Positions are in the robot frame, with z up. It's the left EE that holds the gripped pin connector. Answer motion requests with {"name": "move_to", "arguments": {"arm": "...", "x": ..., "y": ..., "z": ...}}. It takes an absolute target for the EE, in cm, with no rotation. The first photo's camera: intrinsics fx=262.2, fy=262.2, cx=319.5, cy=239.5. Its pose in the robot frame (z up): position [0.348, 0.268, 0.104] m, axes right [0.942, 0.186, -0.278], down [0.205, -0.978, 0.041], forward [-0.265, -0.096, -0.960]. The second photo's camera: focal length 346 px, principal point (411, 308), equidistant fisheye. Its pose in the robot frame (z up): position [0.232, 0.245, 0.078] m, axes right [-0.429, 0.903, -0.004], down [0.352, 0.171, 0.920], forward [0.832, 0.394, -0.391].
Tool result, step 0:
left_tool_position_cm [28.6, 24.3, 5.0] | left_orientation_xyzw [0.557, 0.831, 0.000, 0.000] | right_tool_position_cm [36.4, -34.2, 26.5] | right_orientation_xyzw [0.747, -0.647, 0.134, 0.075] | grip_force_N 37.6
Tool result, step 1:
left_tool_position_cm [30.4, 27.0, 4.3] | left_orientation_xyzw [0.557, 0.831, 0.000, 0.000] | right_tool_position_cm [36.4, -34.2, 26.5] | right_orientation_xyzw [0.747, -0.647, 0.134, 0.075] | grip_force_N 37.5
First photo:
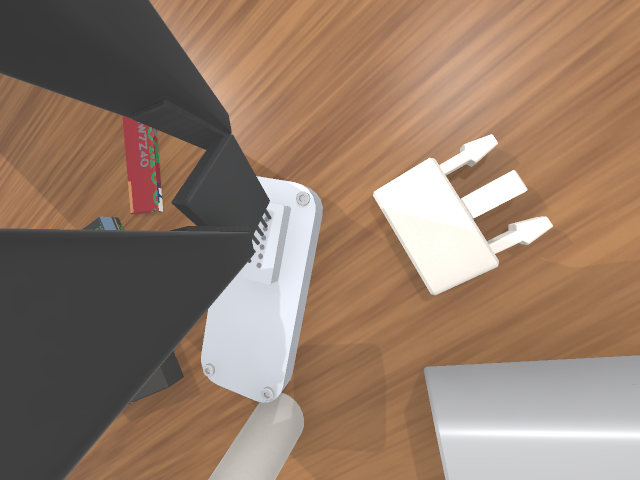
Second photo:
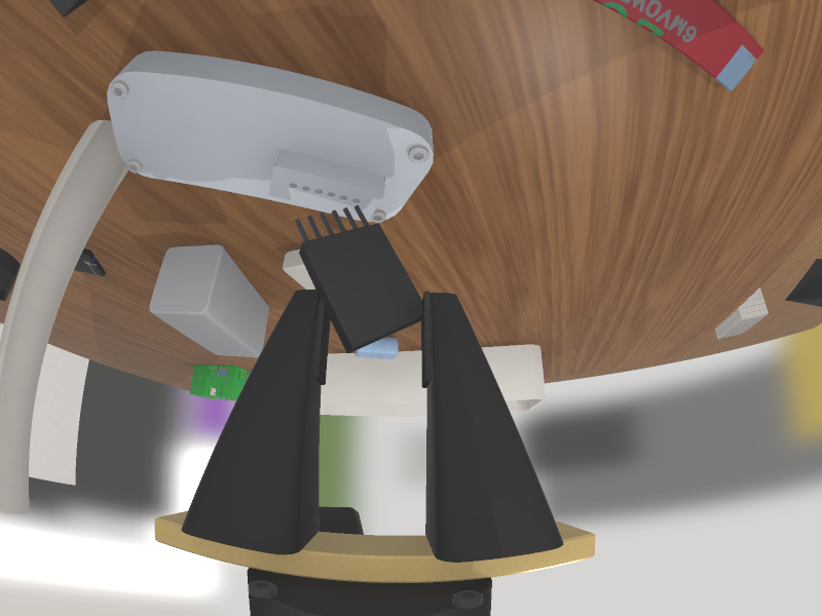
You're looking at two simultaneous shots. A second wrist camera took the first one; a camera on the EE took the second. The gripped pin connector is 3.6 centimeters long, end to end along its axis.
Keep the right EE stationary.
{"name": "move_to", "arguments": {"arm": "right", "x": 36.4, "y": -34.2, "z": 26.5}}

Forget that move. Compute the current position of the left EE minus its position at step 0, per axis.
[1.8, 2.7, -0.7]
